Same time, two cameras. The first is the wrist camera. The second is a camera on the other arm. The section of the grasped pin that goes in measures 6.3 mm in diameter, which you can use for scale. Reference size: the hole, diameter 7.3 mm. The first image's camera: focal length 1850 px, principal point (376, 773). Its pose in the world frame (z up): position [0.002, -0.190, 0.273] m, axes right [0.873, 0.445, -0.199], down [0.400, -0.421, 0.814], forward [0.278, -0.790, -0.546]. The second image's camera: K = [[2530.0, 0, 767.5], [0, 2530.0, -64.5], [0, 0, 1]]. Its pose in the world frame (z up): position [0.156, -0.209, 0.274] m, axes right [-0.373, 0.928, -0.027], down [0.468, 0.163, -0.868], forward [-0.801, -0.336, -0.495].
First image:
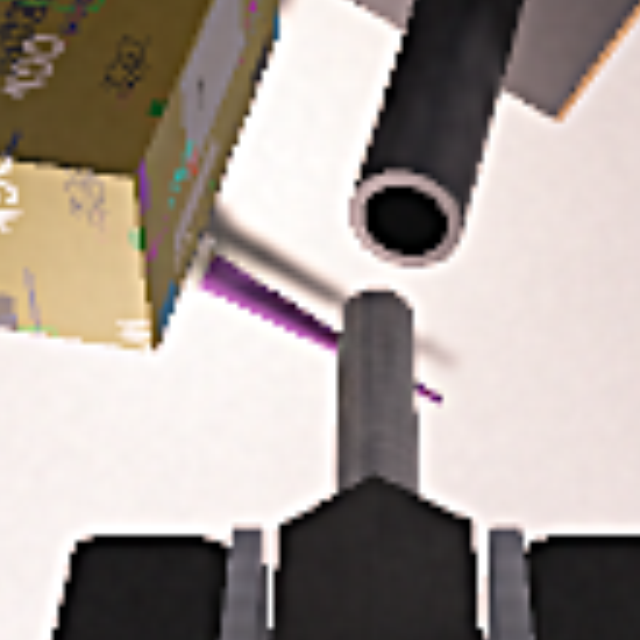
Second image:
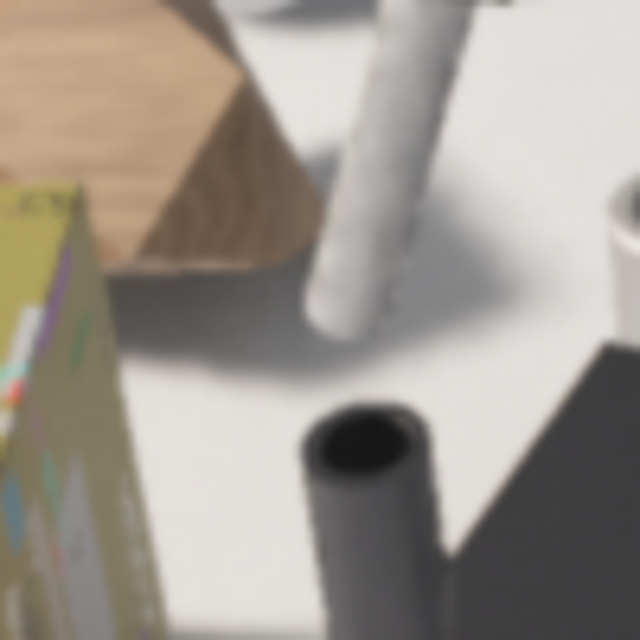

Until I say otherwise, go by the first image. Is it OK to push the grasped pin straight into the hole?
Not yet. Swing the grasped pin's rear end 7° left and 19° farther from the camera, pivoting on its tip. Then guide it straight in.
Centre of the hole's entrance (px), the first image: (405, 221)
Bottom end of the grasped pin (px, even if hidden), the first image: (376, 317)
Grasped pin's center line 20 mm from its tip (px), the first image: (376, 435)
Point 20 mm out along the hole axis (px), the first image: (358, 380)
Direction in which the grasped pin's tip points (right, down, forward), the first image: [0.00, -0.64, 0.77]
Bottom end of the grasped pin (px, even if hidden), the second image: (347, 315)
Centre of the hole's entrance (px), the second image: (365, 443)
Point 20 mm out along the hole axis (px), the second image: (336, 231)
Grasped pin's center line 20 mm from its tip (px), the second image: (397, 128)
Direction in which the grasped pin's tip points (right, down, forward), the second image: [-0.28, 0.74, 0.61]
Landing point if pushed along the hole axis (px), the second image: (364, 443)
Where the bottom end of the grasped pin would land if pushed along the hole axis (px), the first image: (404, 221)
